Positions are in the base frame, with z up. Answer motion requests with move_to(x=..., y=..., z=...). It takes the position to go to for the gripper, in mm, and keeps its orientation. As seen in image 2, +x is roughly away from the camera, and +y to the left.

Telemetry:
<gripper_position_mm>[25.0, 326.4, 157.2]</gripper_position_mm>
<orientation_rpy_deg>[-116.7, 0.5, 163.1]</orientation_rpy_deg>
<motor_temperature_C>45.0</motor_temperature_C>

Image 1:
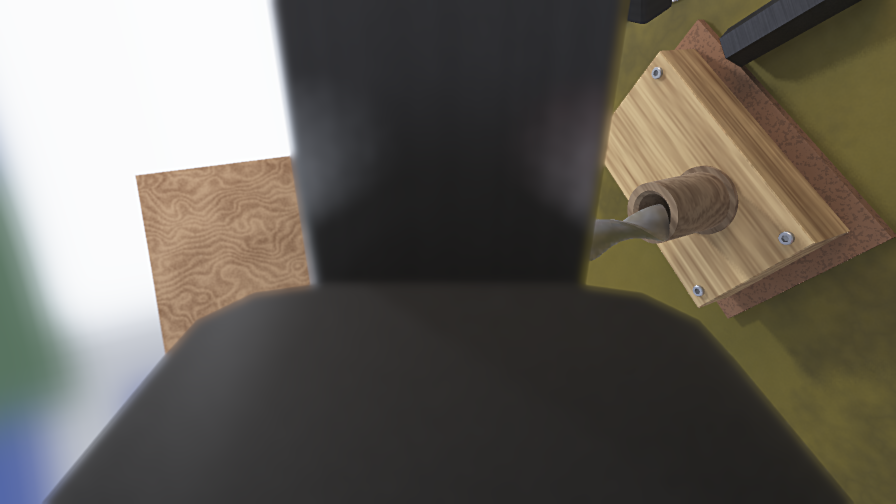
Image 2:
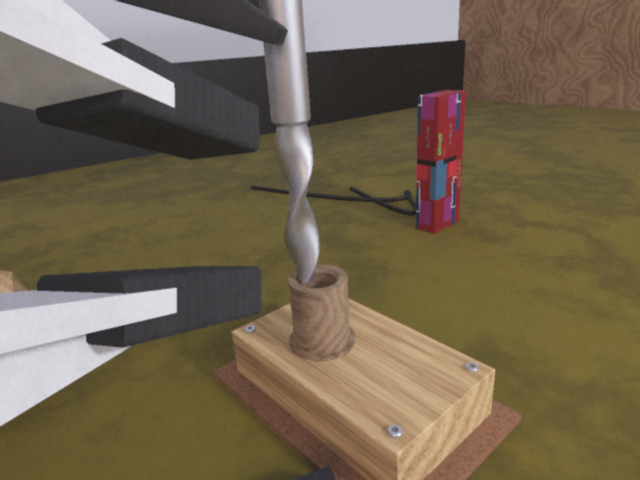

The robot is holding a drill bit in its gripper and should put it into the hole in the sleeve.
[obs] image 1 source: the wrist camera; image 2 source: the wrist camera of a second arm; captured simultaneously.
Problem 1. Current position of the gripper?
[25.0, 326.4, 157.2]
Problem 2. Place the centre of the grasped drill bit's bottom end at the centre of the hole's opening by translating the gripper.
move_to(x=22.3, y=321.9, z=157.0)
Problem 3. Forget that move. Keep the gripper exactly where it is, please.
move_to(x=25.0, y=326.4, z=157.2)
